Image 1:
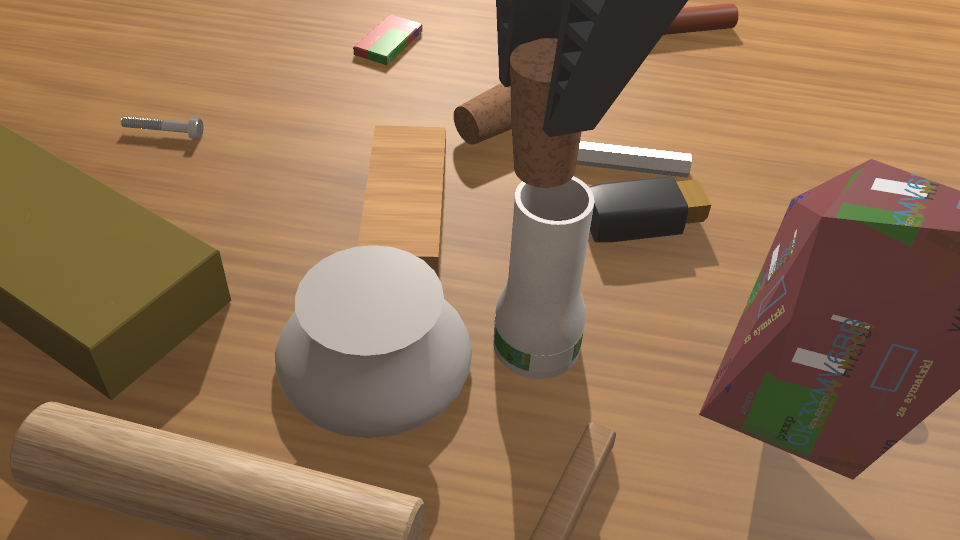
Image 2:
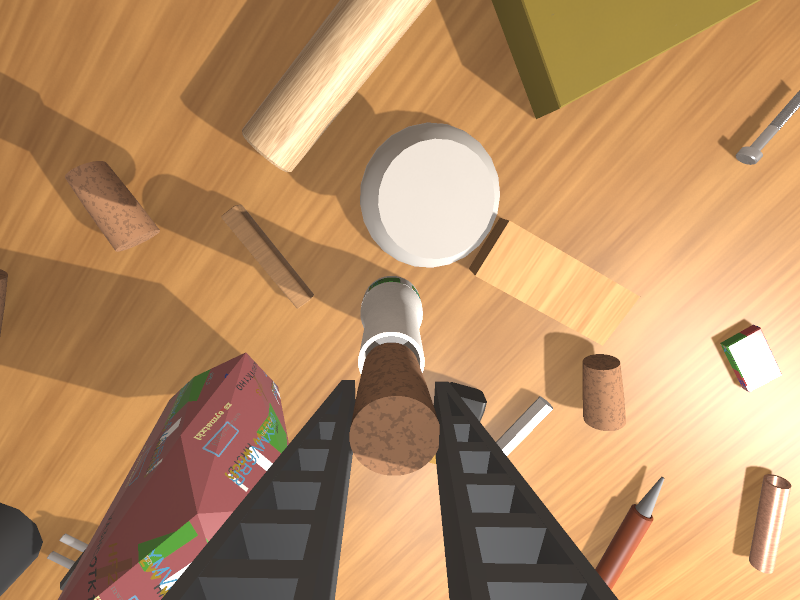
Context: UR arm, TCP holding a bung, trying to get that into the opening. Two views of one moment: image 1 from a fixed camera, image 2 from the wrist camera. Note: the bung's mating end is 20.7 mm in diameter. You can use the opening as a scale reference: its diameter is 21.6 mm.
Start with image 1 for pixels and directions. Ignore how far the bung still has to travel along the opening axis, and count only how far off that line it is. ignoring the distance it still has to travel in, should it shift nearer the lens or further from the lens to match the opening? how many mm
further from the lens, 3 mm
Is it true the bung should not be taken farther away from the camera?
No
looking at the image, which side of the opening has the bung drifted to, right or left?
left
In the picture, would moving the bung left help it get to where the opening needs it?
No
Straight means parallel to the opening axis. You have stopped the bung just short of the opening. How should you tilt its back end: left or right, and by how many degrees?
Right, 3°
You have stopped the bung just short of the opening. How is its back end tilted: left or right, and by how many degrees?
Left, 3°
